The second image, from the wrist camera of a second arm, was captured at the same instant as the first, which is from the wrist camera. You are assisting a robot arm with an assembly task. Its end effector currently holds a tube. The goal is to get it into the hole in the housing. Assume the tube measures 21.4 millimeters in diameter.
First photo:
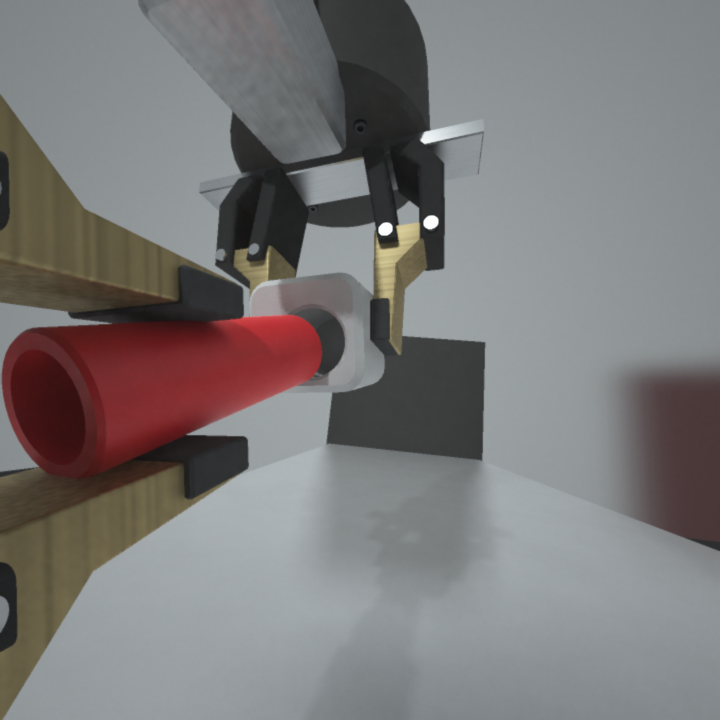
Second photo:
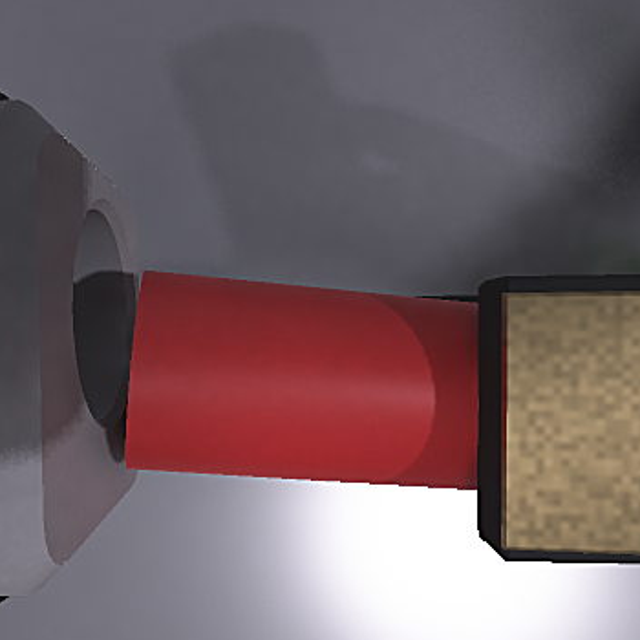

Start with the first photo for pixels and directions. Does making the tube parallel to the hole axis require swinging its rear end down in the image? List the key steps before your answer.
Tip at (290, 350)
50 mm back along its center line: (117, 391)
If it were straight, that would be at (135, 337)
The difference has a component of 56.8 px down in the image
At about 6.43 px/mm, that's 56.8 / 6.43 = 8.8 mm
Its rear end leans asin(8.8 / 50) = 10° that way, so its tip points up in the image
Answer: No
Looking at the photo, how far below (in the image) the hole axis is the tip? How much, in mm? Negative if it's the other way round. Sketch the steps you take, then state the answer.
Tip at (290, 350), hole at (310, 342)
Gap along the axis ≈ 2.2 mm
Pushed straight in, it lands at (293, 350)
Its miss has a component of 9.9 px down in the image
Scale that way ≈ 3.23 px/mm
Offset = 9.9 / 3.23 = 3.1 mm
Answer: 3.1
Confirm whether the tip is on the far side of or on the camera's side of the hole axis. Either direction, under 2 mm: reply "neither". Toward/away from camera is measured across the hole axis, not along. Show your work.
The first photo: tip at (290, 350), hole at (310, 342)
The second photo: tip at (136, 368), hole at (110, 315)
Let g be the gap along the axis, d the offset away from the first photo's camera, and s the offset downward in the first photo
s ≈ 3.1 mm
In the first photo it looks 5.7 mm out along the axis: 0.41 g + 0.91 d - 0.03 s = 5.7
In the second photo it looks 2.6 mm out along the axis: 0.96 g - 0.05 d + 0.26 s = 2.6
Solving: g = 2.1 mm, d = 5.4 mm
Answer: Far side
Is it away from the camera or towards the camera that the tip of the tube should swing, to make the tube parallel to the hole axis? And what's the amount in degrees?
4° away
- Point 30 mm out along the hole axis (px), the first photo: (253, 333)
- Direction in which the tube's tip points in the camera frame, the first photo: [0.34, -0.16, 0.93]
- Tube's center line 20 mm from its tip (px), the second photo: (316, 383)
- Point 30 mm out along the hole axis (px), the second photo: (402, 311)
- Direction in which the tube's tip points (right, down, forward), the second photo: [-0.99, -0.09, -0.11]
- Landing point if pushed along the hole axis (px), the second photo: (117, 368)
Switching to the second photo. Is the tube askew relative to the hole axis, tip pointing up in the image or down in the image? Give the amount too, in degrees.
6° up
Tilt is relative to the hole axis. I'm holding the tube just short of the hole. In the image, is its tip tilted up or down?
Up
